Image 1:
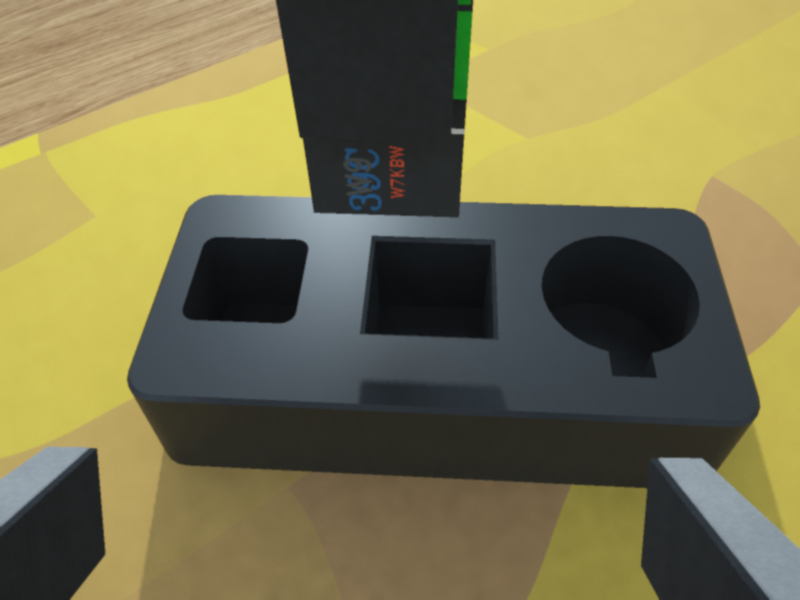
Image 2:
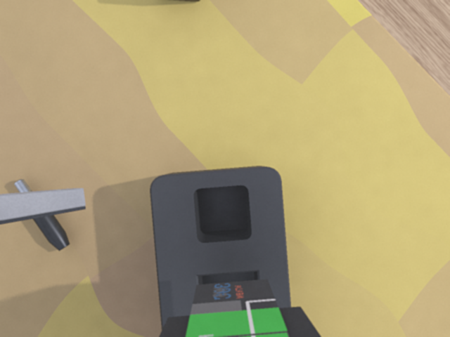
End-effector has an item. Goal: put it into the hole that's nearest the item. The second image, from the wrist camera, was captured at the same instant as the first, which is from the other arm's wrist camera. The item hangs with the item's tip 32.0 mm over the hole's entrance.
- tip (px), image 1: [391, 171]
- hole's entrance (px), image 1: [431, 284]
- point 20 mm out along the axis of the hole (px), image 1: [432, 222]
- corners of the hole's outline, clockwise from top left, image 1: [375, 238], [491, 242], [494, 336], [364, 331]
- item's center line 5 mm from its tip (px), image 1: [390, 151]
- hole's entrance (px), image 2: [229, 303]
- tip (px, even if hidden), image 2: [234, 315]
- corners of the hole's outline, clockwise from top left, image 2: [197, 276], [257, 272], [262, 330], [202, 335]
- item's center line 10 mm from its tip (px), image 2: [235, 328]
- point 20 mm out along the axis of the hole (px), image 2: [231, 323]
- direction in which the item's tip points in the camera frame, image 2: [-0.01, -0.02, 1.00]
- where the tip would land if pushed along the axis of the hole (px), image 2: [232, 285]
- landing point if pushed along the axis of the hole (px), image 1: [394, 277]
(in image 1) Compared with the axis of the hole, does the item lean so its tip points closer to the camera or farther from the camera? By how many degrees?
0°
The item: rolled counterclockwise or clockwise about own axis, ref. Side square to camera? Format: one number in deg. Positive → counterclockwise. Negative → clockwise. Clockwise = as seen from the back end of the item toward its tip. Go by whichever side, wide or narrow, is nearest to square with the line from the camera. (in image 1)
-5
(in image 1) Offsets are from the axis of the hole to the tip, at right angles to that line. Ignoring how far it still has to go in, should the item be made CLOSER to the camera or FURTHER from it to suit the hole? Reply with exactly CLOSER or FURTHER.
CLOSER
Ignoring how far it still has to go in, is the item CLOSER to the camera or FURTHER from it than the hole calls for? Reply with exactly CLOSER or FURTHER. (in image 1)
FURTHER
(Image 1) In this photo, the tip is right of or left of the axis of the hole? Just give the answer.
left
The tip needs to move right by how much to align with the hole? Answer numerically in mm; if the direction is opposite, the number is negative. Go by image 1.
8
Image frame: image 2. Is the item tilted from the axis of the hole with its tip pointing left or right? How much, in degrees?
0°
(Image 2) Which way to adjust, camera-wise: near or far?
Far.
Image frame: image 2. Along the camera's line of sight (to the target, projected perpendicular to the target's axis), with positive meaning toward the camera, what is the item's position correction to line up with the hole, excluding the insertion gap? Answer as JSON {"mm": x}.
{"mm": -9}
